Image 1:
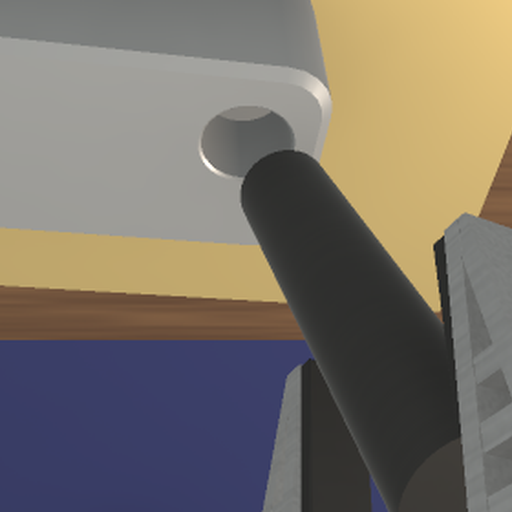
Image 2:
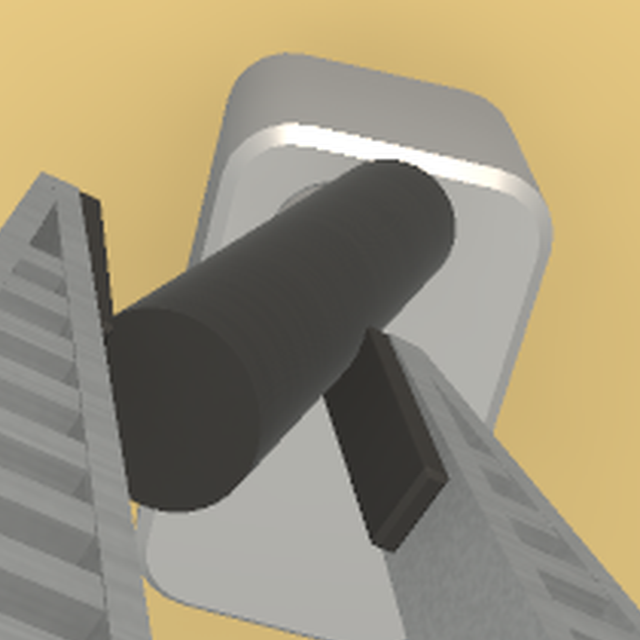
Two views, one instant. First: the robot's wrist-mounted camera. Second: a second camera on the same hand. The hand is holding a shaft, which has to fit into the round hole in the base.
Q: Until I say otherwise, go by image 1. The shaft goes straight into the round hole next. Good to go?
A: Not yet. Tilt the shaft's tail end 10.9° left and 17.8° away from the camera, pivoting on its tip. Move the shaft 5.5 mm left and 5.8 mm toward the camera. Then push it straight in.
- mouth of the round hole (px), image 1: [246, 144]
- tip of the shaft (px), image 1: [284, 192]
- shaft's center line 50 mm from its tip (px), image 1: [391, 365]
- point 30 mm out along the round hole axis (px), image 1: [255, 281]
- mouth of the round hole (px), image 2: [334, 244]
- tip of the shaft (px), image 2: [389, 223]
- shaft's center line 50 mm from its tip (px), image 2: [253, 334]
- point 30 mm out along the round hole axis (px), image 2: [347, 366]
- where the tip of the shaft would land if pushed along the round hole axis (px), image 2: [385, 202]
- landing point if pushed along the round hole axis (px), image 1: [281, 168]
